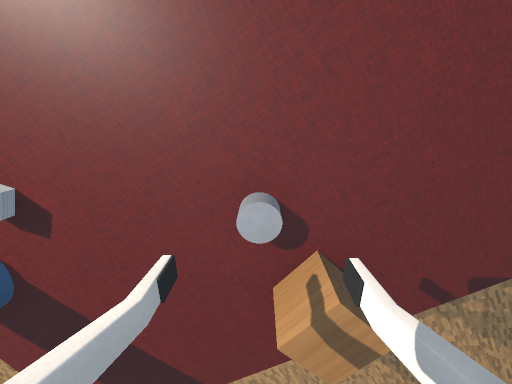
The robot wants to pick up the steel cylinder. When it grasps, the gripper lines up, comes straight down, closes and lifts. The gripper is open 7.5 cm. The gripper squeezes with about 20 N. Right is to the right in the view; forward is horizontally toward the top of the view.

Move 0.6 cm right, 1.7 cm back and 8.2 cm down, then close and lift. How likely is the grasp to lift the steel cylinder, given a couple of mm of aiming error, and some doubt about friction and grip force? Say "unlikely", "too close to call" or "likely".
likely

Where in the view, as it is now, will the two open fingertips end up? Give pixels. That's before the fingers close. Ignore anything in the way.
[222, 219] and [311, 220]

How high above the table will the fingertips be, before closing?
1.4 cm

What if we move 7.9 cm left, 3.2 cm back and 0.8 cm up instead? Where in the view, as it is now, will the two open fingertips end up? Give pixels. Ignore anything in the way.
[13, 330] and [170, 334]

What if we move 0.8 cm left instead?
[159, 266] and [325, 268]
